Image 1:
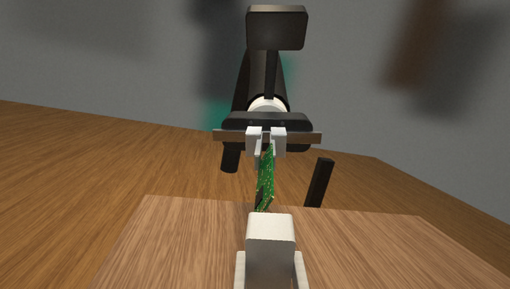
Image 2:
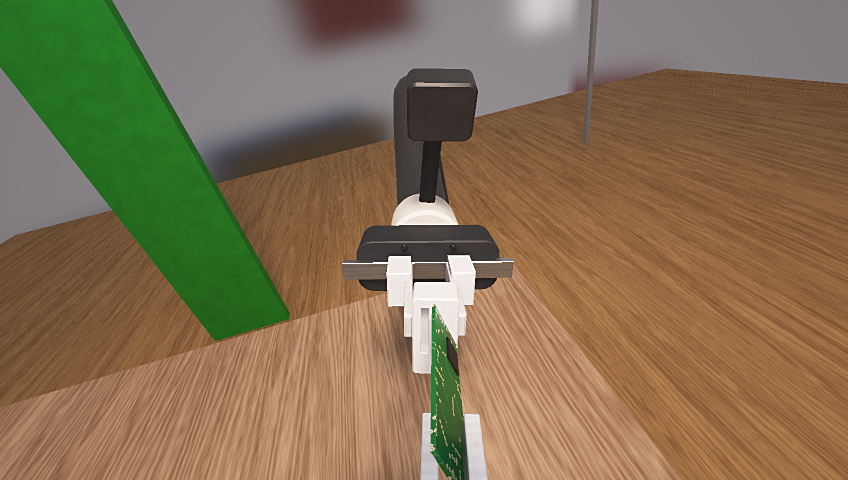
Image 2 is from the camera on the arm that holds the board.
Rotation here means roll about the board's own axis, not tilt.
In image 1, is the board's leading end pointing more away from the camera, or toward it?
Toward
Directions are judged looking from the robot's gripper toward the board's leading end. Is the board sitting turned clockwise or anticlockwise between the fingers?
Anticlockwise
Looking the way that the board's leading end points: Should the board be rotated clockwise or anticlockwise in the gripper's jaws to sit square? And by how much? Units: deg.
Clockwise, 25°
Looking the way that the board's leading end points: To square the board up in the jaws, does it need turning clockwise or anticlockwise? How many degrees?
Clockwise, 25°
